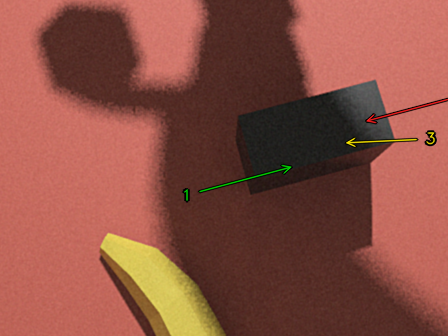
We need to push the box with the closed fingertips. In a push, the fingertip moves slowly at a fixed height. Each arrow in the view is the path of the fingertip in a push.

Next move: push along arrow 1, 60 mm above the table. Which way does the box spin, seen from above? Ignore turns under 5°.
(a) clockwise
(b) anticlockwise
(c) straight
b
